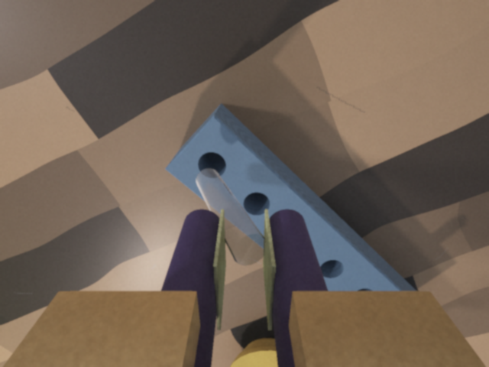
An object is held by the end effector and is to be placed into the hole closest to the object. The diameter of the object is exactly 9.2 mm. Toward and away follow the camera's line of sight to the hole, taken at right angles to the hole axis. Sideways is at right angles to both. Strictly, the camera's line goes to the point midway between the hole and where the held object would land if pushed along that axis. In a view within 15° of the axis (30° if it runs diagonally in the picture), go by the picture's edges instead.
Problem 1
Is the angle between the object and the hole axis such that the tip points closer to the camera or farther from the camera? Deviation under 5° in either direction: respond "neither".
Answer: farther

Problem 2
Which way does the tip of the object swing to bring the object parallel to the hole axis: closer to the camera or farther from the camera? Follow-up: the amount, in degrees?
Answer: 9° closer

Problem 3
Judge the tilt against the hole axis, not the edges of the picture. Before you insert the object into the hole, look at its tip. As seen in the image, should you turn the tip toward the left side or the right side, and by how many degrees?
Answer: The right side, 20 degrees

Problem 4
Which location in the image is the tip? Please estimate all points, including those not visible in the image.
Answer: (207, 178)

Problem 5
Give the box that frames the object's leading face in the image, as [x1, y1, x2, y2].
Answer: [196, 168, 217, 188]

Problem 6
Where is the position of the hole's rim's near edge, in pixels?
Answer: (216, 153)

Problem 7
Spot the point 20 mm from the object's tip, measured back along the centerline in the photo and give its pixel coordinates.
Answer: (221, 202)

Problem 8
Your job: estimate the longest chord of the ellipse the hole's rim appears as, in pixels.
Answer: 28

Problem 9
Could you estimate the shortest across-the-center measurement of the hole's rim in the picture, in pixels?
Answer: 26

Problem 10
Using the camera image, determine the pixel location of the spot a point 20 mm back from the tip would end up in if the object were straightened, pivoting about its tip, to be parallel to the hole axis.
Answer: (197, 205)

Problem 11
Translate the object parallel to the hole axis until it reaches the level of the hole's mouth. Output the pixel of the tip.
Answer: (212, 165)
